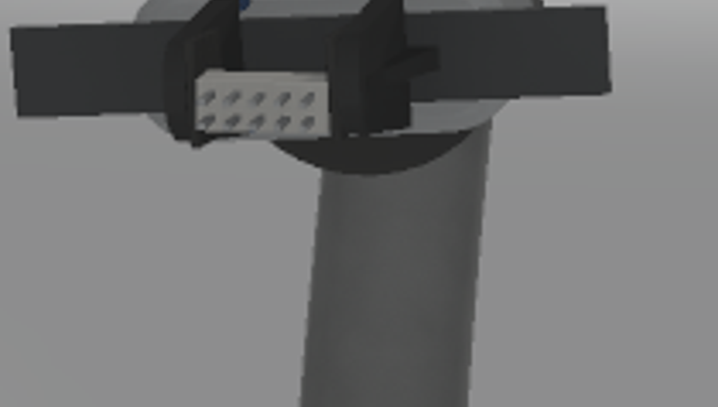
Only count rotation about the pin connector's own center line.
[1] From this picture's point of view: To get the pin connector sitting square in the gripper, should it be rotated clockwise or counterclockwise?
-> Counterclockwise

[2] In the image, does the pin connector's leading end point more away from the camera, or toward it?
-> Toward
